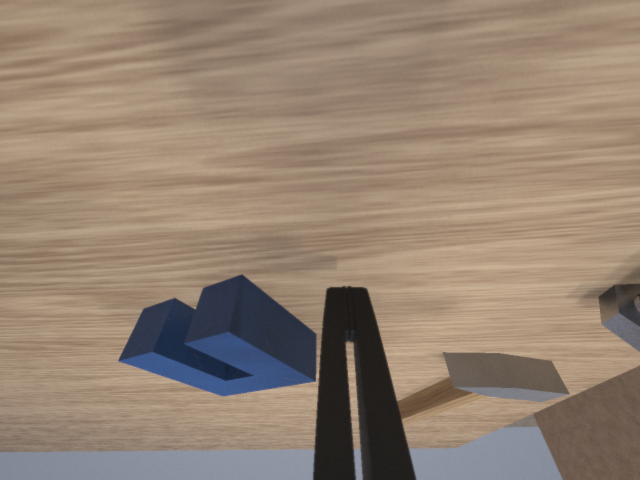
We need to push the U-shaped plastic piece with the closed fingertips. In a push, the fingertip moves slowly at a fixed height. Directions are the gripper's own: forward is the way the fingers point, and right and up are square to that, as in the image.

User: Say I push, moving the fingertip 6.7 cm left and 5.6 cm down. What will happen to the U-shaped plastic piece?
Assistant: It slides, and turns counterclockwise by about 15° (seen from above).

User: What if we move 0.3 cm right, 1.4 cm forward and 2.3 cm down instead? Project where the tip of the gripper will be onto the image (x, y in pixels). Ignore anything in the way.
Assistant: (347, 292)
